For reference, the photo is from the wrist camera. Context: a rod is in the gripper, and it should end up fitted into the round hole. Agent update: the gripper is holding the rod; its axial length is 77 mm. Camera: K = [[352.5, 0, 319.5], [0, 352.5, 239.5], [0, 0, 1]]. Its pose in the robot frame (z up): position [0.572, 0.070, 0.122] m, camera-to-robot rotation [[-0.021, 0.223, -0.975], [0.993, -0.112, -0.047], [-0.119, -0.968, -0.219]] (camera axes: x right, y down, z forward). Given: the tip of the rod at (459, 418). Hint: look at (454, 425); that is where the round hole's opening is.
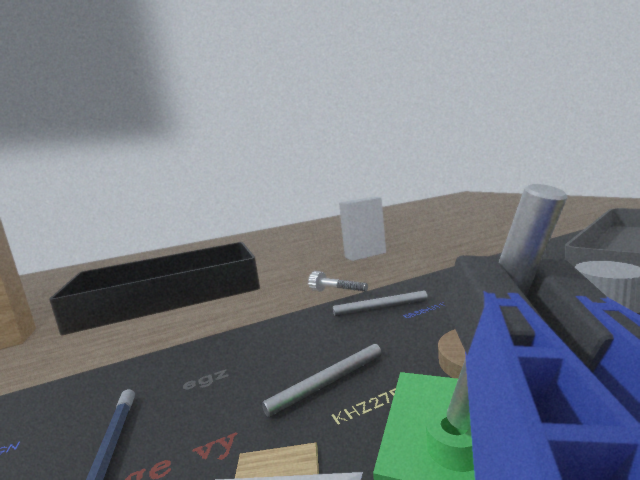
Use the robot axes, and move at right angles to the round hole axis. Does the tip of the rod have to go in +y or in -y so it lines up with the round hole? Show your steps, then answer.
Move right ≈ -1.6 mm, along [0.31, 0.95, 0.00]
Move away from the camera ≈ 0.9 mm, along [-0.95, 0.31, 0.00]
y: -1.6 × 0.95 + 0.9 × 0.31 = -1.2 mm
Answer: -y
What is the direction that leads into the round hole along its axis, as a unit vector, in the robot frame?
[0.00, 0.00, -1.00]
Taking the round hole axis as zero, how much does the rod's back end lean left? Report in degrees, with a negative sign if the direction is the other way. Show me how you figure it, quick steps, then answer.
Lower end at (459, 418)
50 mm back along its center line: (507, 293)
If it were straight, that would be at (453, 268)
The difference has a component of 49.6 px right
At about 4.1 px/mm, that's 49.6 / 4.1 = 12.1 mm
Its back end leans asin(12.1 / 50) = 14° that way, so its lower end points left
Answer: -14
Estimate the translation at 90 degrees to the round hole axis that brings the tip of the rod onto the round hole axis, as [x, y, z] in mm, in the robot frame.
[-1.3, -1.3, 0.0]
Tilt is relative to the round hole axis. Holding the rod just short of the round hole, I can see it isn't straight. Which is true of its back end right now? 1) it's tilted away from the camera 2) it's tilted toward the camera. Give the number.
2
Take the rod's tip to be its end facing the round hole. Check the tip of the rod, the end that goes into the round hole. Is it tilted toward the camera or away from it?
Away from it
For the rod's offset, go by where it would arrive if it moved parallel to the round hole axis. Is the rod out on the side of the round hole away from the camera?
No
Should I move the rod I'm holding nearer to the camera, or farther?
I should move it farther.
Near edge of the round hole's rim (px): (454, 435)
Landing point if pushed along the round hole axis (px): (459, 428)
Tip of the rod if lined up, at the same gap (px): (453, 416)
